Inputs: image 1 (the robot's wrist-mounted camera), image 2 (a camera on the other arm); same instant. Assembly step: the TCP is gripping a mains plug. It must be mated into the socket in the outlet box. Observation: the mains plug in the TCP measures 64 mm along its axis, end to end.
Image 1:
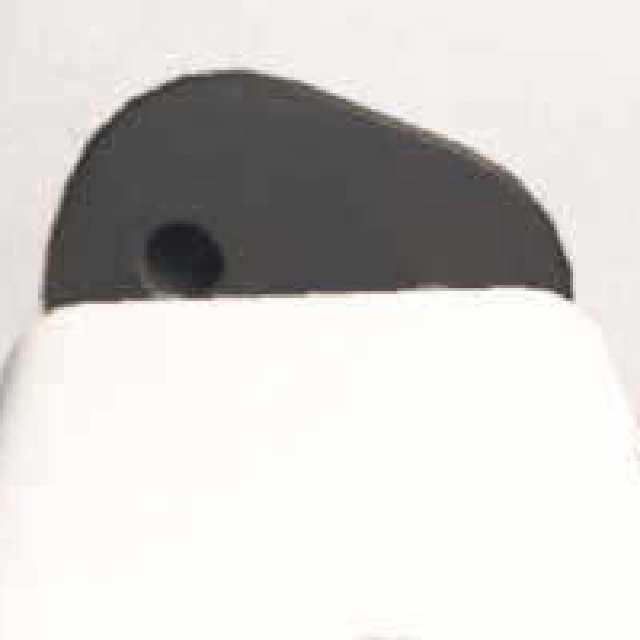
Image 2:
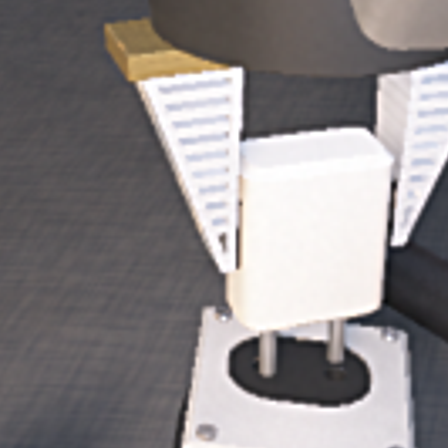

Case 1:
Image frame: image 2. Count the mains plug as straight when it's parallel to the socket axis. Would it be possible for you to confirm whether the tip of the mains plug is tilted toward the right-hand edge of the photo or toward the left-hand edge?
It is tilted toward the right-hand edge.

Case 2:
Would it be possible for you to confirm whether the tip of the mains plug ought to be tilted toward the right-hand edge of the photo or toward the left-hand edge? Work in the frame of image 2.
It ought to be tilted toward the left-hand edge.

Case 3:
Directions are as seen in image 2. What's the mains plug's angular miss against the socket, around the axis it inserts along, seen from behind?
21.6 degrees counterclockwise
